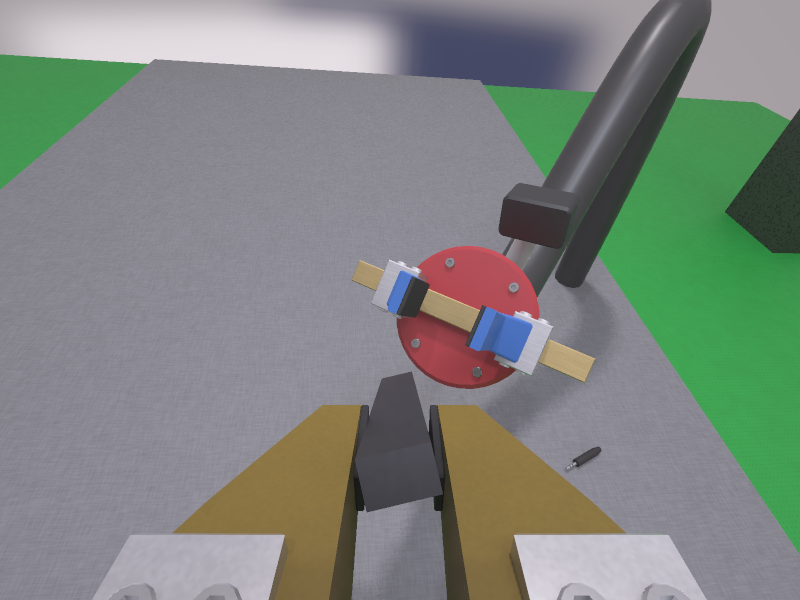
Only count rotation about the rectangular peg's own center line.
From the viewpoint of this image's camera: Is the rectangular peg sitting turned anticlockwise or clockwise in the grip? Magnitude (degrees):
anticlockwise, 13°

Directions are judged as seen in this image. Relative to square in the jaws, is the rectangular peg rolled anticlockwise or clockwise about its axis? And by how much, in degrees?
anticlockwise, 13°

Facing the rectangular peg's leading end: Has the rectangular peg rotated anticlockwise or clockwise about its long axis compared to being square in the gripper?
clockwise
